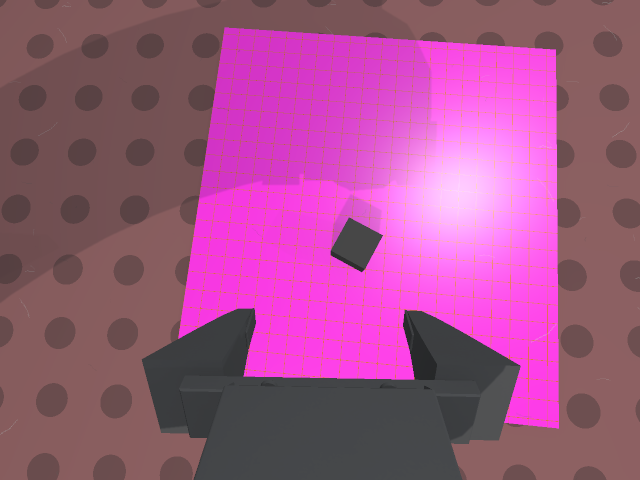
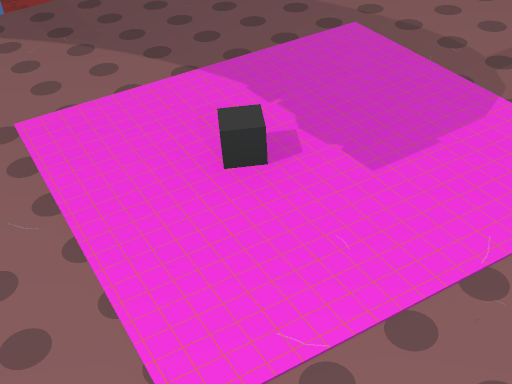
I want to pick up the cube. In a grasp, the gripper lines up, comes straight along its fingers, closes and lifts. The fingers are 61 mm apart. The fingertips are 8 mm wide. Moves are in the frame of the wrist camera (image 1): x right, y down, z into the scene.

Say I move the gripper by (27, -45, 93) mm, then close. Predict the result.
The fingers miss it, and close on air.

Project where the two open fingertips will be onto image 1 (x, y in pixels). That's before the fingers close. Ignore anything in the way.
(320, 219) and (413, 219)

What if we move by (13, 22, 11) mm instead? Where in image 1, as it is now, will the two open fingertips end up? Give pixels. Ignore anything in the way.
(288, 361) and (427, 363)

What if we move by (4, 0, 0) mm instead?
(264, 315) and (412, 317)
